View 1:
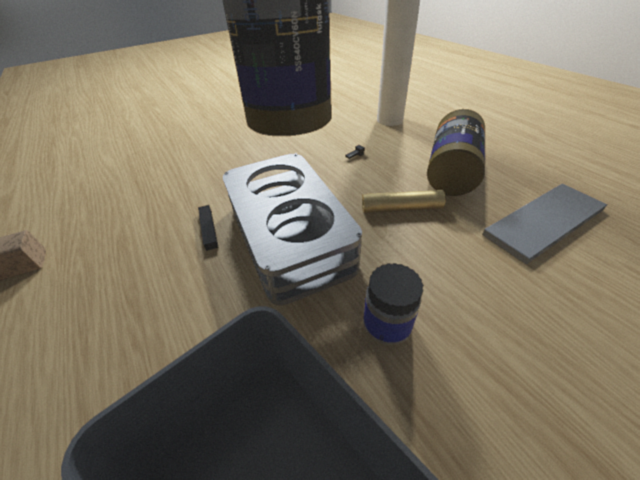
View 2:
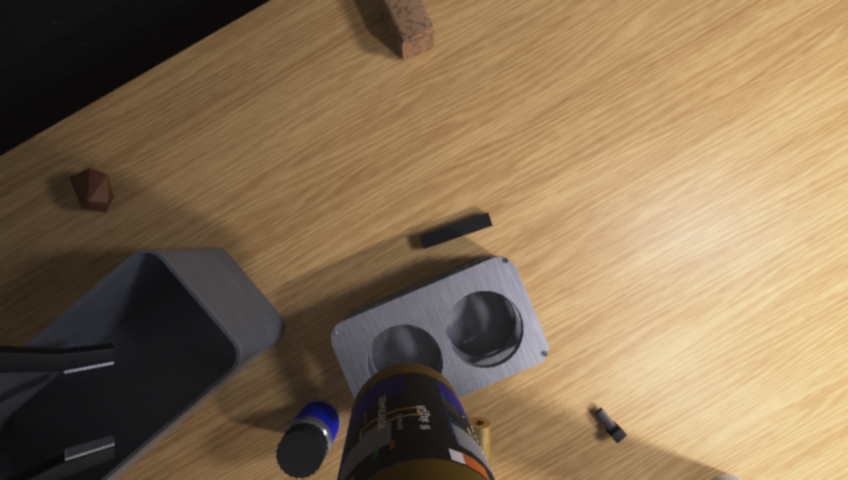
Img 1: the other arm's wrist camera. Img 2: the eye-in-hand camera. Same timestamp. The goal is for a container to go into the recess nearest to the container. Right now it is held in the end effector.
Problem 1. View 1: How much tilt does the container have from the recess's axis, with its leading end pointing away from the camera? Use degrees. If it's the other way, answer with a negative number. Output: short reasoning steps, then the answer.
If it were straight, the container would be seen about 66° from end-on
It's seen about 72° from end-on
Its back end leans 72 - 66 = 6° farther from the camera, so its leading end points closer to the camera
Final answer: -6

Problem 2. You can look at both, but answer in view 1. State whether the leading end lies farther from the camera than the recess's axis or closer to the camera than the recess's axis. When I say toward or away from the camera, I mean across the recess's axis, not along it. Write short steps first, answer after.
View 1: leading end at (289, 121), recess at (300, 218)
View 2: leading end at (406, 416), recess at (404, 363)
Let g be the gap along the axis, d the offset away from view 1's camera, and s the offset to the right in view 1
s ≈ 0.2 mm
In view 1 it looks 66.9 mm out along the axis: 0.76 g + 0.65 d = 66.9
In view 2 it looks 5.4 mm across the axis (right is positive): 0.97 d + 0.24 s = 5.4
Solving: g = 83.3 mm, d = 5.5 mm
Final answer: farther

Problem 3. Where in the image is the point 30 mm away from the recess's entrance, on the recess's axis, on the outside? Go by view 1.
(297, 190)

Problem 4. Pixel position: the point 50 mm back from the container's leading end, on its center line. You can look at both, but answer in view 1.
(280, 35)

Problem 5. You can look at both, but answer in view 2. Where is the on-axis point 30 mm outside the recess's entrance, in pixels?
(402, 378)

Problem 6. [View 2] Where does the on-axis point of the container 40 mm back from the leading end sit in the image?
(411, 462)

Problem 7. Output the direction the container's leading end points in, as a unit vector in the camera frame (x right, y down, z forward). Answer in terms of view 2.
[-0.10, 0.01, 0.99]

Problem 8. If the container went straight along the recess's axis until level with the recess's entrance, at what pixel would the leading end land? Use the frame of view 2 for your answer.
(411, 362)

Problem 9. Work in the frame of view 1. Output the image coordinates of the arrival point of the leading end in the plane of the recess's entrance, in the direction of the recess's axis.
(300, 214)

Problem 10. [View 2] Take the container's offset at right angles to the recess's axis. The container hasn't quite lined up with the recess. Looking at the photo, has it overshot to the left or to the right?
It has overshot to the right.

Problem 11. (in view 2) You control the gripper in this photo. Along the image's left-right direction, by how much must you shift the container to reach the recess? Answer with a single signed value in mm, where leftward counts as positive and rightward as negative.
+5.4 mm
